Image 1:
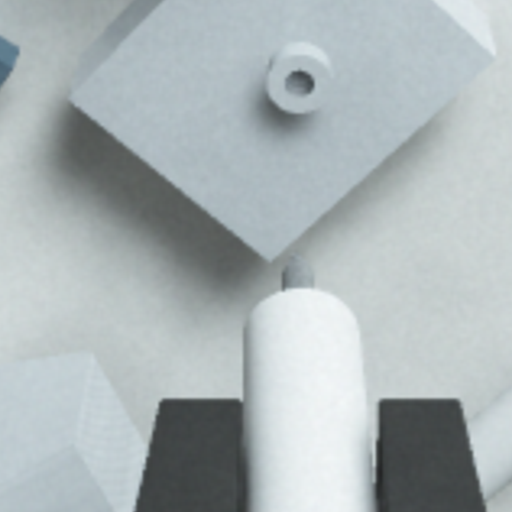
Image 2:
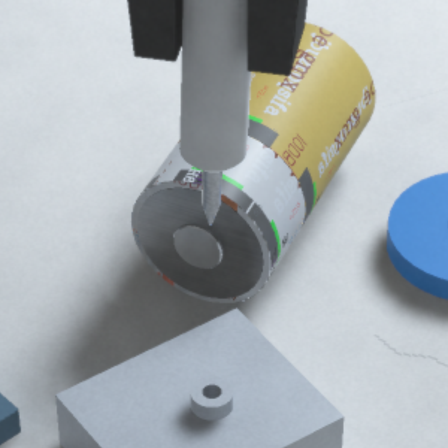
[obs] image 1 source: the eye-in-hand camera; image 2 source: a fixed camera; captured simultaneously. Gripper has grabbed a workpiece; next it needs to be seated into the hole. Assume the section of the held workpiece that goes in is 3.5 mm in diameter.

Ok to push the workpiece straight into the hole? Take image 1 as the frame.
Yes. It's lined up and straight, so push it straight in.
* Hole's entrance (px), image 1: (299,84)
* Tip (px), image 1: (296,252)
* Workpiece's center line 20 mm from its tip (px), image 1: (301,352)
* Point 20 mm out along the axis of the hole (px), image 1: (298,153)
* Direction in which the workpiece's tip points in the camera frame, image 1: [-0.03, -0.54, 0.84]
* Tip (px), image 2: (210,224)
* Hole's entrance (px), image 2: (212,391)
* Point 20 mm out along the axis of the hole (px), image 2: (211,319)
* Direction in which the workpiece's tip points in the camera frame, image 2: [-0.02, 0.66, 0.75]
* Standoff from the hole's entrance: 0.0439 m
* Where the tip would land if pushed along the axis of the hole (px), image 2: (211,391)
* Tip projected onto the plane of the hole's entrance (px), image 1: (298,82)
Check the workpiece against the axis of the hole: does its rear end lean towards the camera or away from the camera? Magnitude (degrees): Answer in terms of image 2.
0°
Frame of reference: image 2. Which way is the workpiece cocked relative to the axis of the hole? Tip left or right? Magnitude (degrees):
2° left
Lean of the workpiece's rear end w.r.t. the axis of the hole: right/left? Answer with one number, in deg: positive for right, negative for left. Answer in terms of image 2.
2
